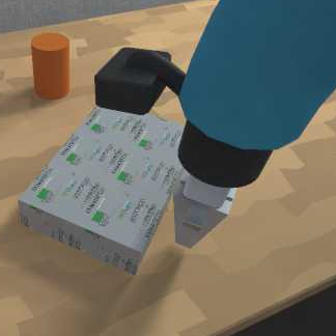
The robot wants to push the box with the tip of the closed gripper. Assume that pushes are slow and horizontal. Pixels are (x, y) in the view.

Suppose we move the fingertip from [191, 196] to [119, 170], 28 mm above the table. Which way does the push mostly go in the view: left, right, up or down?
left

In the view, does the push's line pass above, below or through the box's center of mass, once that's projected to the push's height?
Through it

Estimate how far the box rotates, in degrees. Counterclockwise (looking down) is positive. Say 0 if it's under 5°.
0
